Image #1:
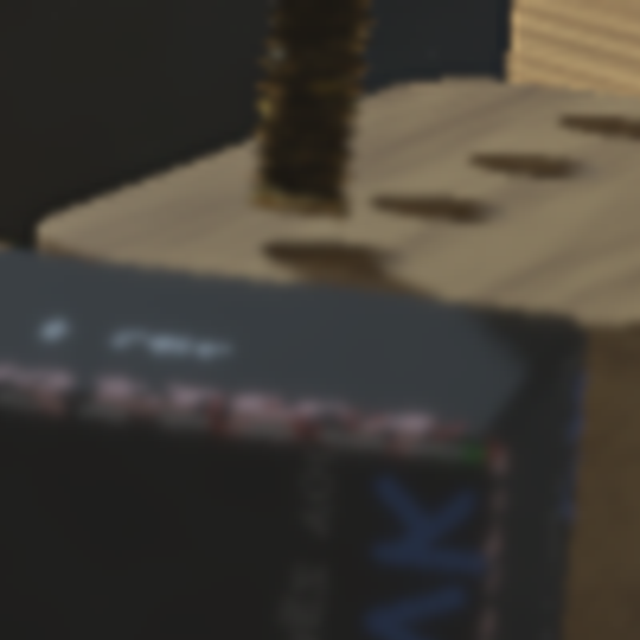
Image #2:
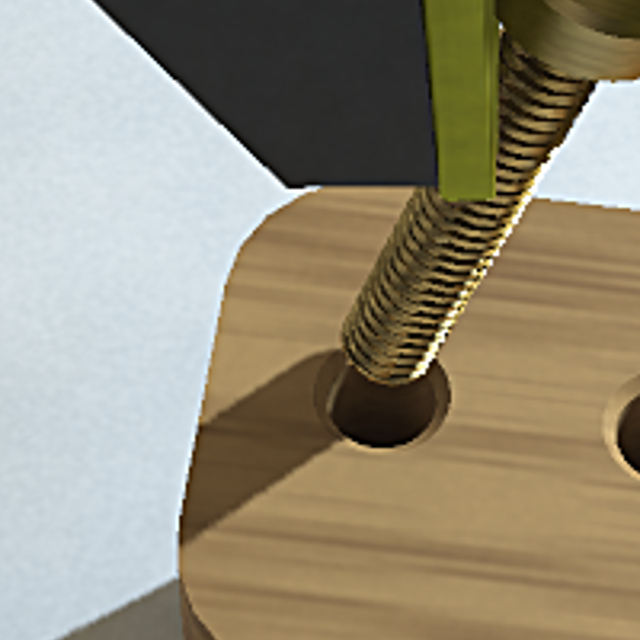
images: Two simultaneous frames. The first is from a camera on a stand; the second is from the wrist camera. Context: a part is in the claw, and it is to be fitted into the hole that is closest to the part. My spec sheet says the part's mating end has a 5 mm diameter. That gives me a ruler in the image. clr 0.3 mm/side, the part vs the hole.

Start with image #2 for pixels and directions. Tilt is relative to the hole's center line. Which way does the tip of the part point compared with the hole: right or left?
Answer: Left
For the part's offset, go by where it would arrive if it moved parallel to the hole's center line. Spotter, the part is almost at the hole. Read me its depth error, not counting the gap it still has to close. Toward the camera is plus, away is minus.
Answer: -1.8 mm
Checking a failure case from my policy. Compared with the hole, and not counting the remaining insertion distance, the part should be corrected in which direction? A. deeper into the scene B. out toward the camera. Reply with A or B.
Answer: B
